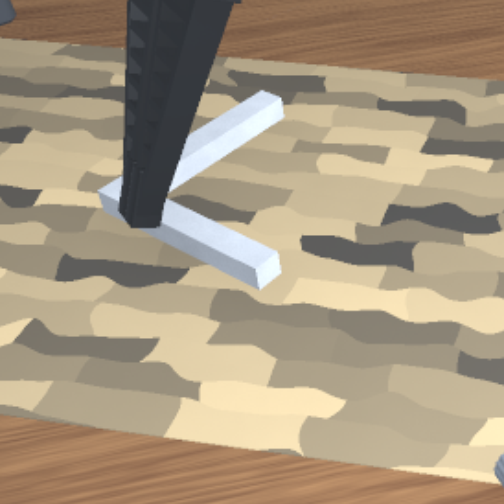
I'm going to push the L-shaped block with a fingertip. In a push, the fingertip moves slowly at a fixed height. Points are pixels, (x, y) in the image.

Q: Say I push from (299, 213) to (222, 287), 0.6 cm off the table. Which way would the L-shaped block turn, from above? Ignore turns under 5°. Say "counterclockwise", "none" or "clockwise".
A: clockwise
